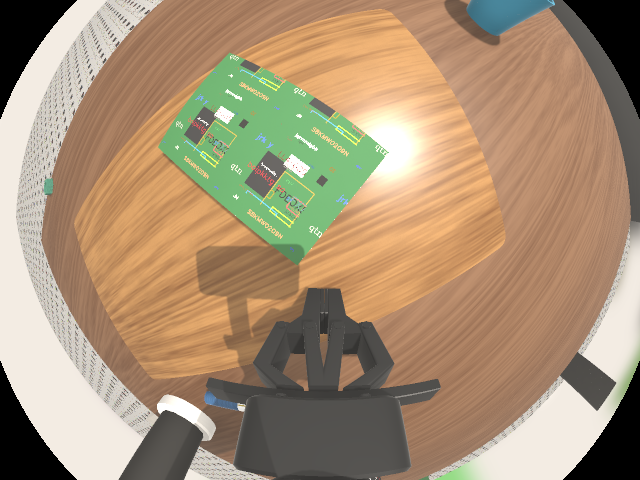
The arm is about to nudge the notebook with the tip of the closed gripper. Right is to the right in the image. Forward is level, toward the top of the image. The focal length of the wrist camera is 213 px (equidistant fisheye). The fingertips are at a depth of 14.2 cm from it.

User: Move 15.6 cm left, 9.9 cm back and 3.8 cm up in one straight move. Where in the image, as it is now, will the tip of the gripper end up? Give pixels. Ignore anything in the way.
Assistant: (159, 390)

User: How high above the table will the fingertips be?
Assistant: 4.3 cm

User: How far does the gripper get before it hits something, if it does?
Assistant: All the way

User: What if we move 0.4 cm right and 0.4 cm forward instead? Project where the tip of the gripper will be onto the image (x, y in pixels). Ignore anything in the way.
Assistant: (329, 293)
